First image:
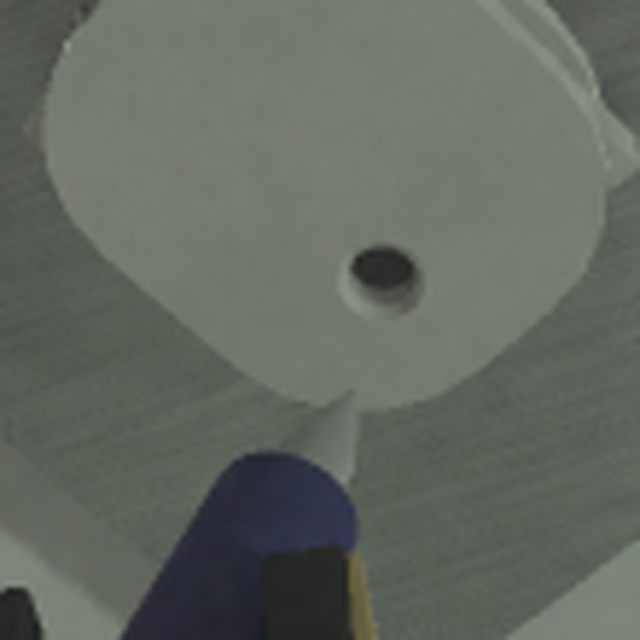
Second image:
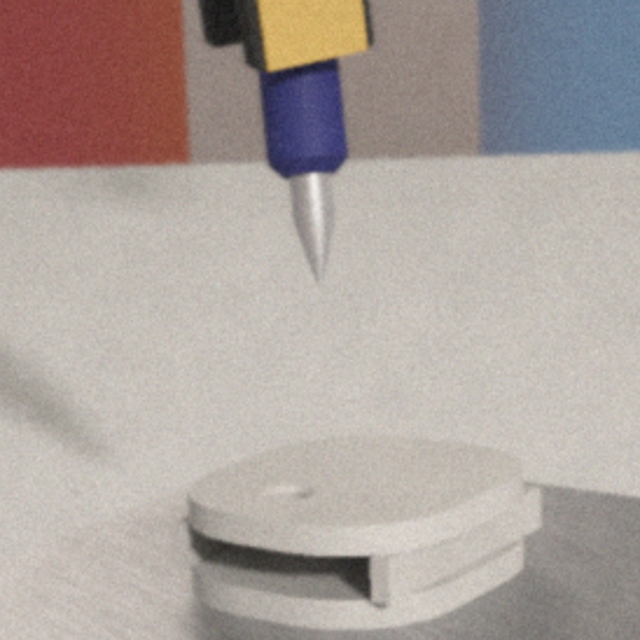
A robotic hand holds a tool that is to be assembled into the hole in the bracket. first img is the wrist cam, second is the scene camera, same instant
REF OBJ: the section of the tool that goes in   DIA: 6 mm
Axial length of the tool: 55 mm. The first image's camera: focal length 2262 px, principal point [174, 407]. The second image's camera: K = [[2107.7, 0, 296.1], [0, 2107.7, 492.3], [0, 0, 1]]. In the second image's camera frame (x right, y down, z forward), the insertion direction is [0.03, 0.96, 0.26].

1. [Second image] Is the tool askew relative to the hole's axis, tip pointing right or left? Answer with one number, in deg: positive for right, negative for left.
3.9
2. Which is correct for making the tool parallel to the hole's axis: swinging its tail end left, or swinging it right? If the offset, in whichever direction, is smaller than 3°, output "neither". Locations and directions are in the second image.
Right
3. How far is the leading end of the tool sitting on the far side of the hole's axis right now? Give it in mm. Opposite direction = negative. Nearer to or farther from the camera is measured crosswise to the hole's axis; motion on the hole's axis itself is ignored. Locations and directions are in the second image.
1.6
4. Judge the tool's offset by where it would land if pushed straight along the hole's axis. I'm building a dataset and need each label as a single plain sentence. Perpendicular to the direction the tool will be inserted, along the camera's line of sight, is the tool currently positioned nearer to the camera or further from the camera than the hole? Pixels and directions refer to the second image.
It is positioned further from the camera.
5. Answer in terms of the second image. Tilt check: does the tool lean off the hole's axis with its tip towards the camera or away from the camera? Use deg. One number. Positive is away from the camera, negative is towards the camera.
-13.0
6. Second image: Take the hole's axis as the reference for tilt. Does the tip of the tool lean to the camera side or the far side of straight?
It leans to the camera side, by 13.0°.
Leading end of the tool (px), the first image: [352, 394]
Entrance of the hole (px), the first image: [381, 281]
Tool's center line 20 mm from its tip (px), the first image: [272, 537]
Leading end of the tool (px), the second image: [320, 283]
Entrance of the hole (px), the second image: [287, 492]
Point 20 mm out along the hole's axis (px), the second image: [282, 356]
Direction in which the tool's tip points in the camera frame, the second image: [0.10, 0.99, 0.04]
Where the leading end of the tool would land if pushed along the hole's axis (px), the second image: [327, 487]
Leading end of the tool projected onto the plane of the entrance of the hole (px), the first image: [373, 224]
